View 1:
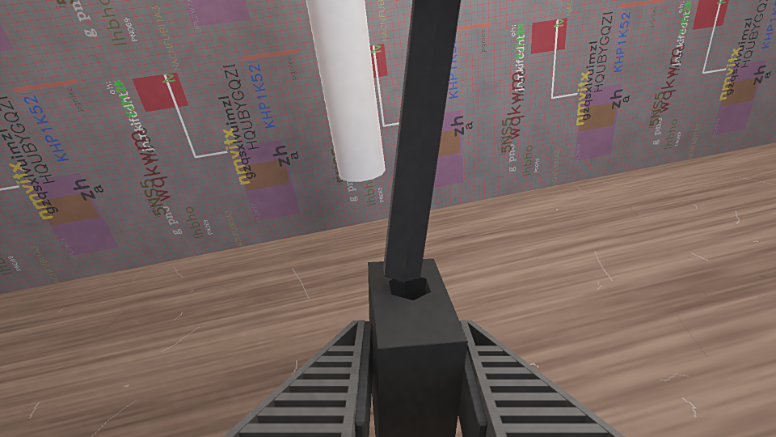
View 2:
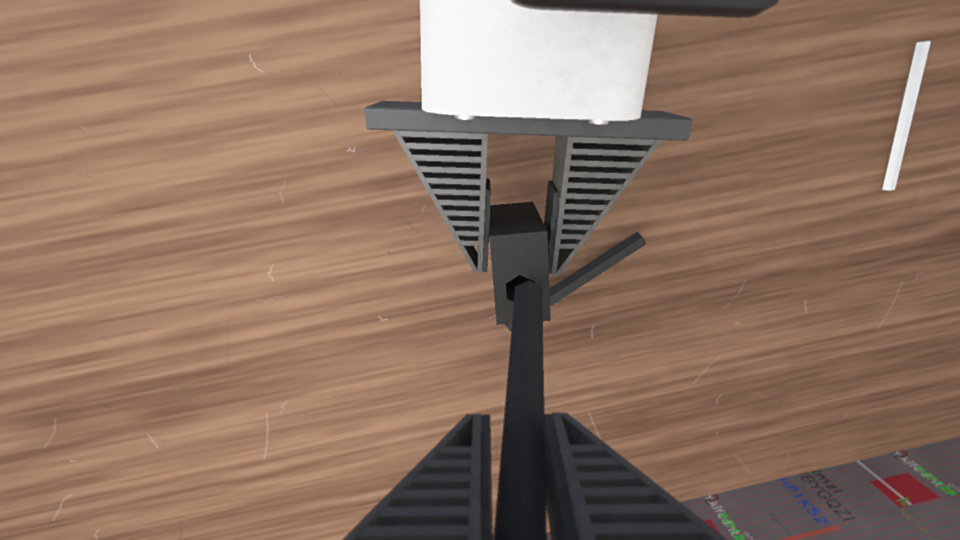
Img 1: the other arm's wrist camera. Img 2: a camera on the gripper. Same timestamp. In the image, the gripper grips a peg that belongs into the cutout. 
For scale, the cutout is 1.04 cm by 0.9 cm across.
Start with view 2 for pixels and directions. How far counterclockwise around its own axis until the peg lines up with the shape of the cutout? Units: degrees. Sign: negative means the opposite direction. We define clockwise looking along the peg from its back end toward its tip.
4

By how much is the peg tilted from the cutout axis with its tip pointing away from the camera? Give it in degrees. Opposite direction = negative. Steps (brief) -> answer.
If it were straight, the peg would be seen about 24° from end-on
It's seen about 30° from end-on
Its back end leans 30 - 24 = 6° away from the camera, so its tip points towards the camera
So: -6

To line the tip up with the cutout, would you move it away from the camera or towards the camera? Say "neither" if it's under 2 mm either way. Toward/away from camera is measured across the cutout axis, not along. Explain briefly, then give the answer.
View 2: tip at x=528, y=293, cutout at x=520, y=290
View 1: tip at x=401, y=273, cutout at x=409, y=286
Let g be the gap along the axis, d the offset away from view 2's camera, and s the offset to the right in view 2
s ≈ 2.1 mm
In view 2 it looks 1.3 mm out along the axis: 0.39 g + 0.92 d - 0.02 s = 1.3
In view 1 it looks 2.7 mm out along the axis: 0.8 g + 0.56 d - 0.19 s = 2.7
Solving: g = 4.1 mm, d = -0.3 mm
So: neither

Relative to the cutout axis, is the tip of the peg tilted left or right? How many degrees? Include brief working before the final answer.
Tip at x=528, y=293
50 mm back along its center line: x=524, y=418
If it were straight, that would be at x=551, y=394
The difference has a component of 32.0 px left
At about 5.04 px/mm, that's 32.0 / 5.04 = 6.3 mm
Its back end leans asin(6.3 / 50) = 7° that way, so its tip points right
So: 7° right

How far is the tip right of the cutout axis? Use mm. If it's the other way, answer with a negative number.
2.1

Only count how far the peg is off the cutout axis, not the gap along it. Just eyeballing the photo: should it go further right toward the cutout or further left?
It should go further left.

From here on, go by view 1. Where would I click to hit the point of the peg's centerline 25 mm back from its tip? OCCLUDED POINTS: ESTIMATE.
x=415, y=162

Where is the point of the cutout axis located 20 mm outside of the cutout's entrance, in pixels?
x=412, y=207

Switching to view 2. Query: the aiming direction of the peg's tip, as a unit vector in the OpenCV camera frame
[0.10, -0.46, 0.88]

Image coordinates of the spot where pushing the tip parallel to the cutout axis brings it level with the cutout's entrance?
x=527, y=288

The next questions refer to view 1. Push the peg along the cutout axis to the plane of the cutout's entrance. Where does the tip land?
x=400, y=288
